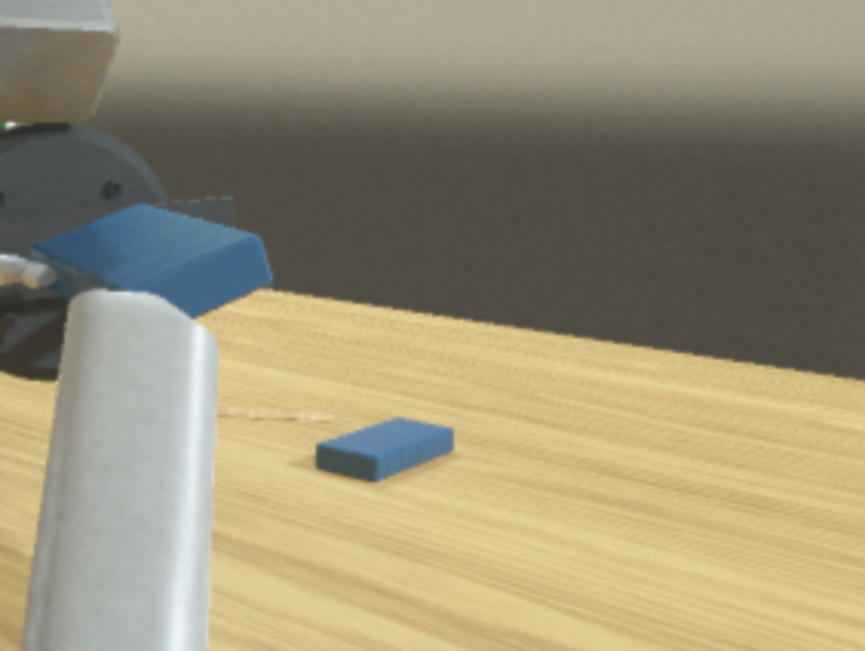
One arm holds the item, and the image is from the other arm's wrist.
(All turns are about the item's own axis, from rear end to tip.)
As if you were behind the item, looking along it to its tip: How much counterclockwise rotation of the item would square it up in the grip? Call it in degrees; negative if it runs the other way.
16
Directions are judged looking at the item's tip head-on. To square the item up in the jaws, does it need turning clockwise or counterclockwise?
clockwise
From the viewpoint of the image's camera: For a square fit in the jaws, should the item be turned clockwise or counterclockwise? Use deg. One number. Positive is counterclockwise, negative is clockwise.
-16
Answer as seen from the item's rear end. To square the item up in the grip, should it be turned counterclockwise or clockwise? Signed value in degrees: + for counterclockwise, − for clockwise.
16
